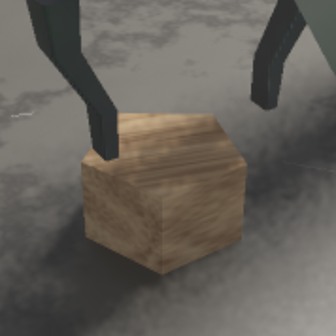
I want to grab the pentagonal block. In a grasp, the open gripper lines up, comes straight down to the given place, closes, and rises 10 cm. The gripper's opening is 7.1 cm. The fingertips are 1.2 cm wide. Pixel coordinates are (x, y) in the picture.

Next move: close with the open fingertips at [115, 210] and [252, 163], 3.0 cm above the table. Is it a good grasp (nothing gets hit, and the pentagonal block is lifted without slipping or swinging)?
Yes
